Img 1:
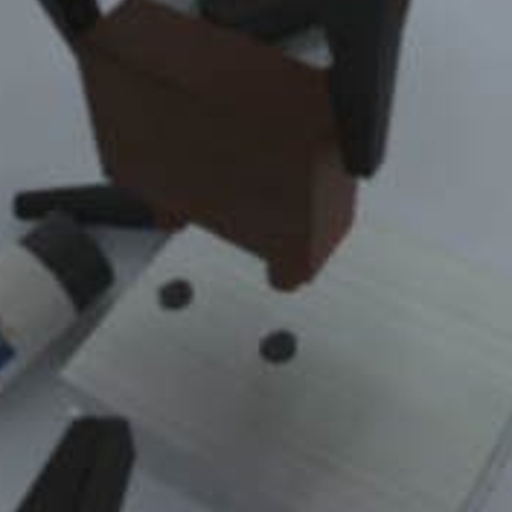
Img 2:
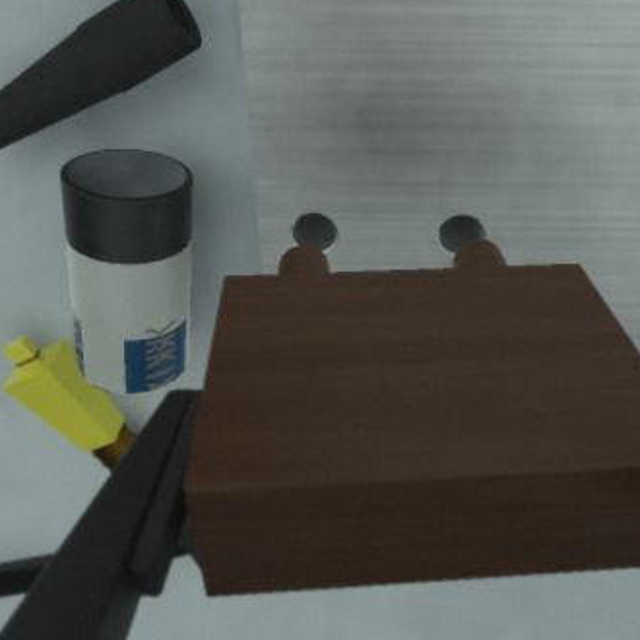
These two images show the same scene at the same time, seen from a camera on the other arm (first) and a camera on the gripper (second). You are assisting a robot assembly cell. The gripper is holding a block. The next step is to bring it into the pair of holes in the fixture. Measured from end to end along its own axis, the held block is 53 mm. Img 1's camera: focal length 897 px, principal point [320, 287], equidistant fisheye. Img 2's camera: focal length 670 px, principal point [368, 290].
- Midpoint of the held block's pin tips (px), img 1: [228, 247]
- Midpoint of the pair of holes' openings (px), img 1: [225, 319]
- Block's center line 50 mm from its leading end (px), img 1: [215, 75]
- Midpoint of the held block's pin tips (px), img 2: [391, 262]
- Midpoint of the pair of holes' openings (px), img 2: [387, 235]
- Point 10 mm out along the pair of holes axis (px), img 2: [388, 261]
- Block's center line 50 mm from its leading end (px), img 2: [442, 506]
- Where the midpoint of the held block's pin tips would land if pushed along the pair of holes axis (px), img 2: [388, 209]
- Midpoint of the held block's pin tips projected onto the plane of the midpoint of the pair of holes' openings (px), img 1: [239, 301]
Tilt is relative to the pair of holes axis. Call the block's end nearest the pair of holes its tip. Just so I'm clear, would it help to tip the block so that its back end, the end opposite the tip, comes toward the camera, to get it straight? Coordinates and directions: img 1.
No
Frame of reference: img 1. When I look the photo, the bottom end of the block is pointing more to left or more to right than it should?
left
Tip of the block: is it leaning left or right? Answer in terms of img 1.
Left.
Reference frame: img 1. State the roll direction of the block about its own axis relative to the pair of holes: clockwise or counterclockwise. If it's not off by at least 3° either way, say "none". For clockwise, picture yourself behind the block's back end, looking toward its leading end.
none
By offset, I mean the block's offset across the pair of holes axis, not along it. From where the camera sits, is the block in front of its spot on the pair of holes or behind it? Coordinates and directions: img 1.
behind
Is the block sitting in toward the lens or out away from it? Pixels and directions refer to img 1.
out
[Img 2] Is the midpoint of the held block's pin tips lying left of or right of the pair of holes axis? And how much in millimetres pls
Right, 0.5 mm
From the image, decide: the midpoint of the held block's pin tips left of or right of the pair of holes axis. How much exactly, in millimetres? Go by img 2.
Right, 0.5 mm
